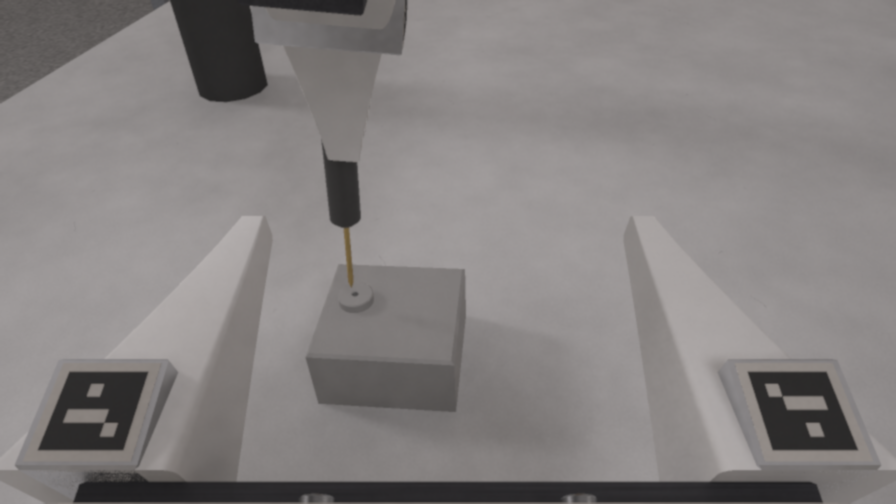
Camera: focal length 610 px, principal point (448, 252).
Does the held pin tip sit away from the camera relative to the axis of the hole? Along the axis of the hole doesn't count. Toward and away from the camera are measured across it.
No

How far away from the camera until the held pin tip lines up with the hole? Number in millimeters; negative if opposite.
2

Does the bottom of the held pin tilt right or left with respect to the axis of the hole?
Left

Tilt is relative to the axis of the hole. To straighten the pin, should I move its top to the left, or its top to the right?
Top to the left

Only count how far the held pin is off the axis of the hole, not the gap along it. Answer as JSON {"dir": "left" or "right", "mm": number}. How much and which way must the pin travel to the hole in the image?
{"dir": "right", "mm": 1}
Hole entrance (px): (355, 293)
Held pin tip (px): (351, 287)
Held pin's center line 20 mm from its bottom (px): (347, 241)
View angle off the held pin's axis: 48°
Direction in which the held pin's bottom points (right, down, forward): [-0.03, 0.78, 0.63]
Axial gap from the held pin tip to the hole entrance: 5 mm
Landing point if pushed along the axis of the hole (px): (353, 298)
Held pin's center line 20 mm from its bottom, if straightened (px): (343, 242)
